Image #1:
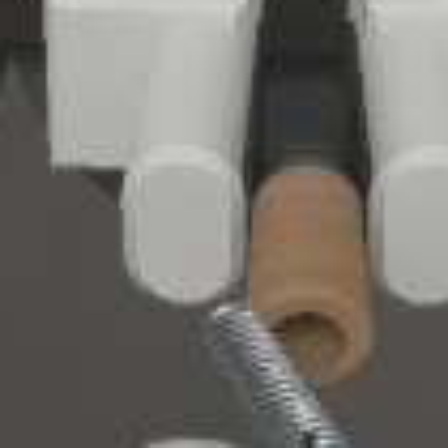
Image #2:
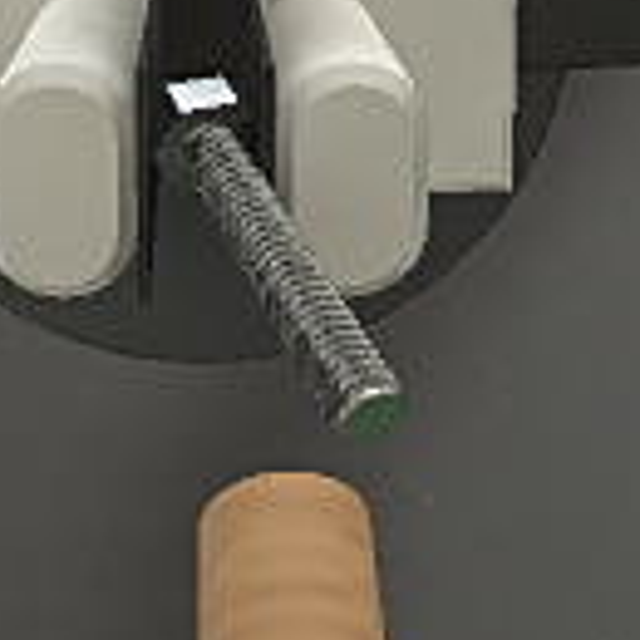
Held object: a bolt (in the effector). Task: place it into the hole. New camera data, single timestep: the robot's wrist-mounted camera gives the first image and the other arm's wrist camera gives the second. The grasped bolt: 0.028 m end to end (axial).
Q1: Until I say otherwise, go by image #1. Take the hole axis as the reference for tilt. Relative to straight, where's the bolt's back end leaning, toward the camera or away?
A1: It's leaning toward the camera.
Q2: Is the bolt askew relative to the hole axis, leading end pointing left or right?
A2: left
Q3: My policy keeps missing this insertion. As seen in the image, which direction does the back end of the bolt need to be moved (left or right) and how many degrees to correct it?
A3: Left, 18 degrees
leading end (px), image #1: (232, 328)
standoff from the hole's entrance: 4 mm
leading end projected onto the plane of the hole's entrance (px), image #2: (381, 471)
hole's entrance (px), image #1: (307, 342)
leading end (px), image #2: (374, 419)
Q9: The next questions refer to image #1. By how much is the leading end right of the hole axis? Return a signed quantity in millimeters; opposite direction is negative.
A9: -5
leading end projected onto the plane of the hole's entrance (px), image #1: (235, 297)
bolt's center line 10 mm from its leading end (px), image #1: (284, 414)
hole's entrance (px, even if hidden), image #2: (284, 521)
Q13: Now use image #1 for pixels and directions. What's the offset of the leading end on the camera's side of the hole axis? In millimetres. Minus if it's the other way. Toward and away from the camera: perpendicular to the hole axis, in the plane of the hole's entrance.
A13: 3
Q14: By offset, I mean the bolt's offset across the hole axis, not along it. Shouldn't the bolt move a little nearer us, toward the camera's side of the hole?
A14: No
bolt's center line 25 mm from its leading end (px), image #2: (209, 147)
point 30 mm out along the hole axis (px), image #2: (262, 181)
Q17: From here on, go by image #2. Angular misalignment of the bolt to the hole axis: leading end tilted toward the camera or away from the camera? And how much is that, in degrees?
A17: away, 5°
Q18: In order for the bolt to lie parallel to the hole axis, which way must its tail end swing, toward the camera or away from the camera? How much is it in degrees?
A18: away, 5°
